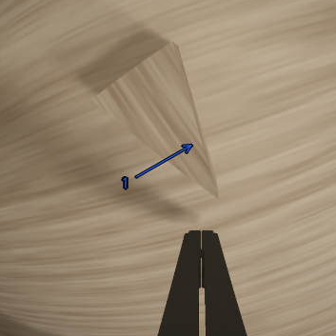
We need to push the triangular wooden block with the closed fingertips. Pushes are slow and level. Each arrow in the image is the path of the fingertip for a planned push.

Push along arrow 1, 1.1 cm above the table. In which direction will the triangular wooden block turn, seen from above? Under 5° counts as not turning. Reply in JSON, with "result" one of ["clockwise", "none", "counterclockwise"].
{"result": "counterclockwise"}
